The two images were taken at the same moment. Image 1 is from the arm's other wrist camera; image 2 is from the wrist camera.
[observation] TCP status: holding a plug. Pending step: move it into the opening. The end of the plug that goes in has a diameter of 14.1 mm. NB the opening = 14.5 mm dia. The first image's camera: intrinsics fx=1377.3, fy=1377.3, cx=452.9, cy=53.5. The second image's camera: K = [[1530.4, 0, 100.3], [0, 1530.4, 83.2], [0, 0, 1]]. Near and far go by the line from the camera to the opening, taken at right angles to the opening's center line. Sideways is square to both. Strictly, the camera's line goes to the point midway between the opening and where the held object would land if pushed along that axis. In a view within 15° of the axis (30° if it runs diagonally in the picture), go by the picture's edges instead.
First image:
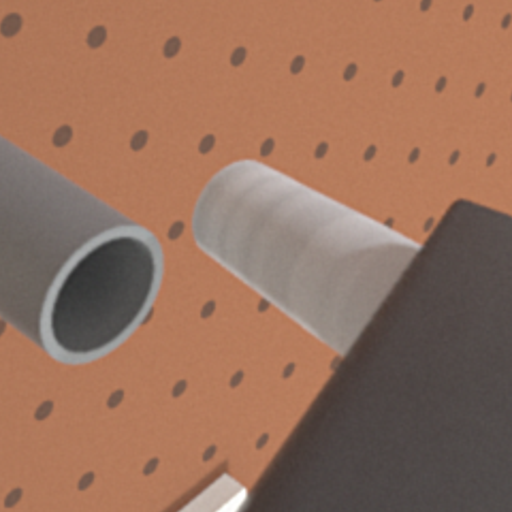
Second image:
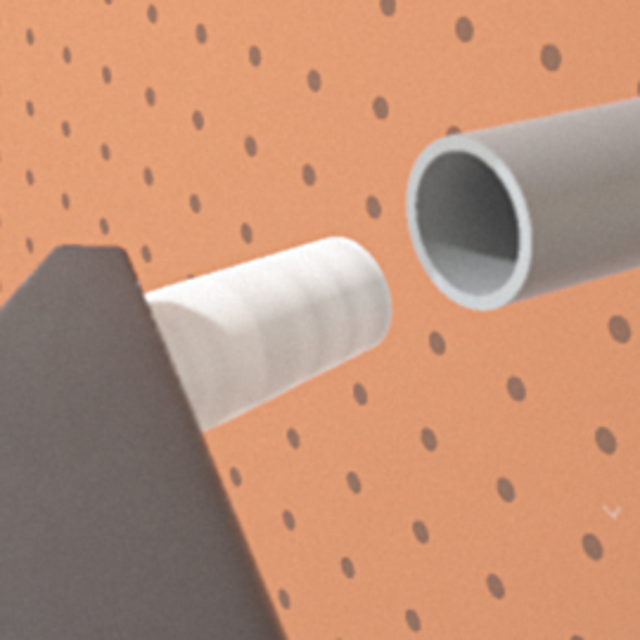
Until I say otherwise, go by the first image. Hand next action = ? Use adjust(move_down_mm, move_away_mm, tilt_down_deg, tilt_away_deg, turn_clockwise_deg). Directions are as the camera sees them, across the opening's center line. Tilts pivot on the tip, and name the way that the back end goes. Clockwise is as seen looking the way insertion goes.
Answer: adjust(16.2, -7.2, -1, 7, 0)
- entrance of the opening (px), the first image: (104, 295)
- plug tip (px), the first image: (234, 208)
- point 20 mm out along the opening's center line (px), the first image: (226, 380)
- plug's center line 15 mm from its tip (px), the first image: (316, 259)
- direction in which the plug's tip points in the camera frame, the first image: [-0.71, -0.31, 0.63]
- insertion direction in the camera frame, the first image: [-0.78, -0.36, 0.52]
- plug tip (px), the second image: (348, 293)
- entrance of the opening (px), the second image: (465, 223)
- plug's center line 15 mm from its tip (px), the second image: (244, 335)
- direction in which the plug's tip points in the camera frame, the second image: [0.79, -0.20, 0.58]
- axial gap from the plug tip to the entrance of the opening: 3 mm
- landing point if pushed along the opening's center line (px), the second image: (370, 287)
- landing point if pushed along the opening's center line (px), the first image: (216, 197)

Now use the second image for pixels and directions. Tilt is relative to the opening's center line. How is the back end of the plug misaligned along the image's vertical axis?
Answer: Tilted down

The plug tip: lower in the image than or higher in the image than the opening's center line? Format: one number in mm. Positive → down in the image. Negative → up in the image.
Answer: 4

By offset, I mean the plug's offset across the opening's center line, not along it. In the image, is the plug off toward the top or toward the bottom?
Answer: Bottom
